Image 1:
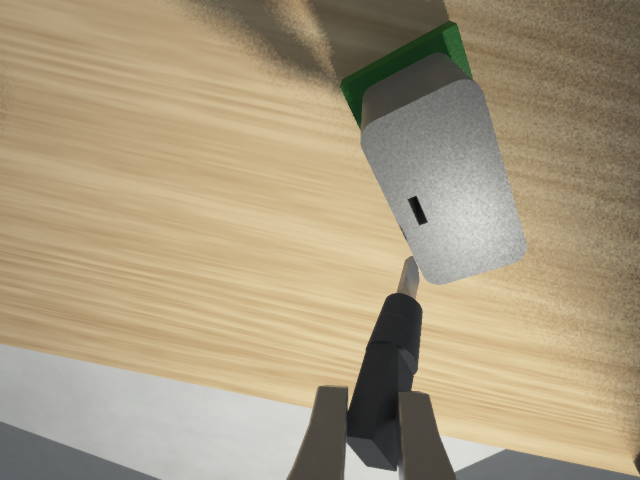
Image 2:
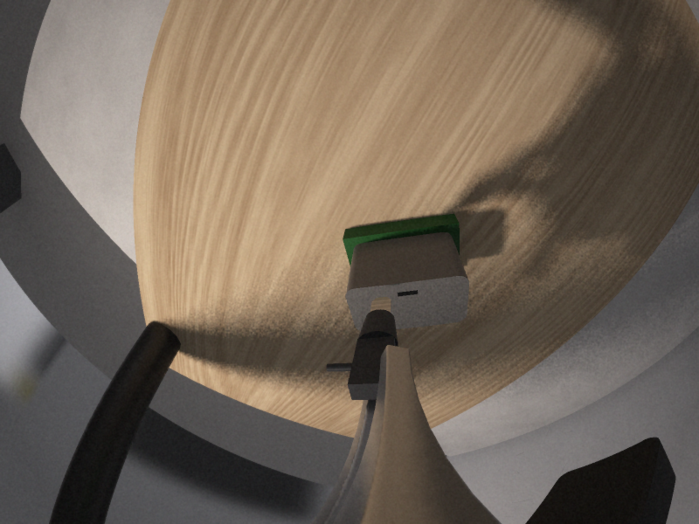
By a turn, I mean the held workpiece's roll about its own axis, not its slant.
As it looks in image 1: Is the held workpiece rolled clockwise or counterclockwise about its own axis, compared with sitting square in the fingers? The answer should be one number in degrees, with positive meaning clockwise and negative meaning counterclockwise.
-26
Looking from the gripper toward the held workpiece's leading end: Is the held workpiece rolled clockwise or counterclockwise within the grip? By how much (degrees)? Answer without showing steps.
counterclockwise, 26 degrees
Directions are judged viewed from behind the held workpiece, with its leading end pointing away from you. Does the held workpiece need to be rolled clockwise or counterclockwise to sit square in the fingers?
clockwise
